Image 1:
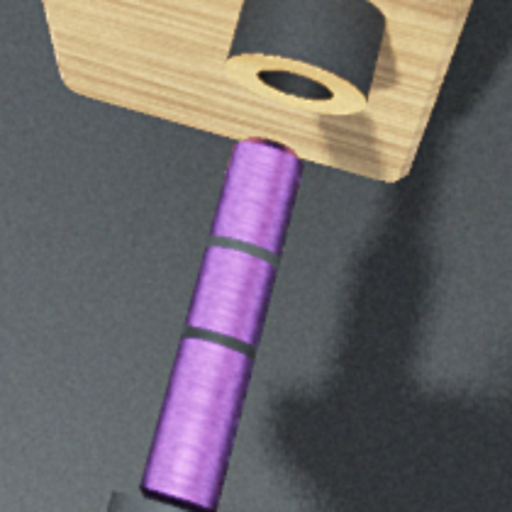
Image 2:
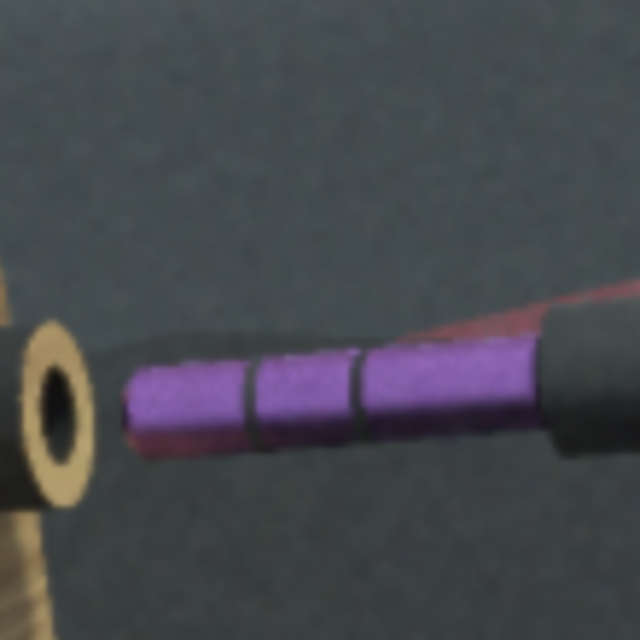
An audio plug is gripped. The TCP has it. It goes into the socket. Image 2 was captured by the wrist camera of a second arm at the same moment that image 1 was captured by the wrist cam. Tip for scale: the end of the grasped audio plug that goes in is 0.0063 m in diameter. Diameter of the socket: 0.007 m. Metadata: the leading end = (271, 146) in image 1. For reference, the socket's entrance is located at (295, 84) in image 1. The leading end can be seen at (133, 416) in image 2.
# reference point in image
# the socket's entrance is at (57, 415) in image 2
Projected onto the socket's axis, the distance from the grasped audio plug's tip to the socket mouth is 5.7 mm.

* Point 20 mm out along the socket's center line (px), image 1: (235, 313)
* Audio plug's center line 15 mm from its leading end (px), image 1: (225, 320)
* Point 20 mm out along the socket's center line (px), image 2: (334, 392)
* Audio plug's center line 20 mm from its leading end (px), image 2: (413, 393)
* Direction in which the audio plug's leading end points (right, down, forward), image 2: [-0.95, 0.10, 0.31]
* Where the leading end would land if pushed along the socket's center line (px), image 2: (55, 422)
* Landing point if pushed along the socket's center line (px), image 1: (287, 84)

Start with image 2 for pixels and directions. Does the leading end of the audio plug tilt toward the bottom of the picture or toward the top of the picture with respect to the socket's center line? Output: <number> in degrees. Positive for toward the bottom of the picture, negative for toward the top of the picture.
0.0

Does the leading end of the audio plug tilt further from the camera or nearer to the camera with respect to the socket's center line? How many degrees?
0.0 deg

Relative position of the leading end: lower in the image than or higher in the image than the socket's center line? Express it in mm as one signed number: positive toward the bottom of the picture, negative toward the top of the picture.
0.5

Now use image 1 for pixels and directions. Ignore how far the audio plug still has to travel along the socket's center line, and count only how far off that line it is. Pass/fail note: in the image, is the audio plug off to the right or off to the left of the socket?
Off to the left

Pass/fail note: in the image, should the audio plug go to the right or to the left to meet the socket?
To the right
